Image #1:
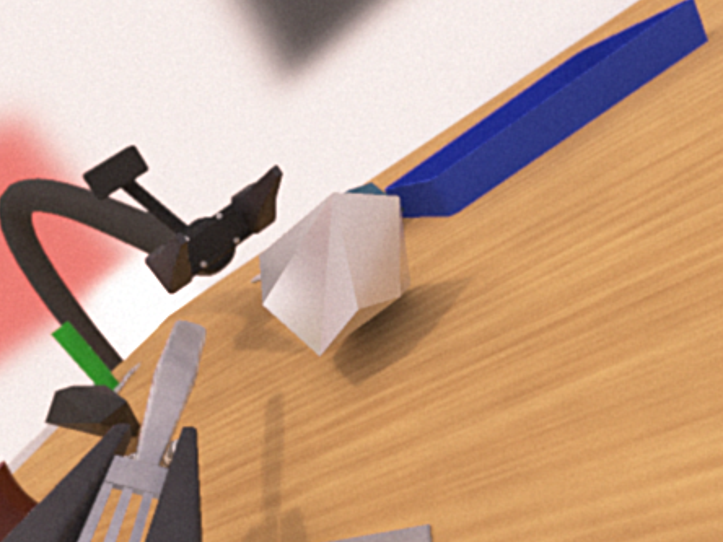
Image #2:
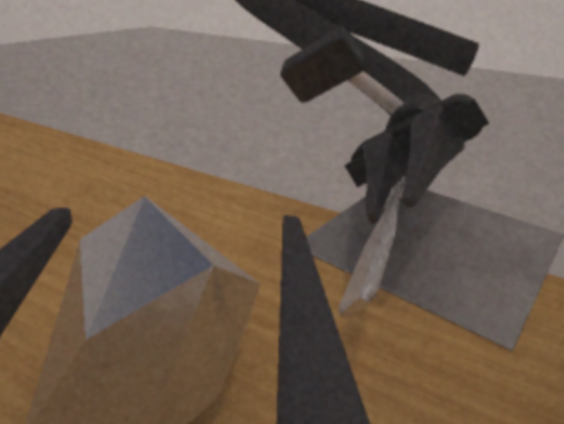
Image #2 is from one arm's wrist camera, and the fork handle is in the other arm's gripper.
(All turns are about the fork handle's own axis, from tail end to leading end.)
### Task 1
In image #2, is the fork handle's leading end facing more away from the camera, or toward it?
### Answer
toward
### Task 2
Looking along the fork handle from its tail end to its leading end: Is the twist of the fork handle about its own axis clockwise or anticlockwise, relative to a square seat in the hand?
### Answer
clockwise
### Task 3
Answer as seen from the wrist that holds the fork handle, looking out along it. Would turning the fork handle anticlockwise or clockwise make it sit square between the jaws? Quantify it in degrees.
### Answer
anticlockwise, 17°
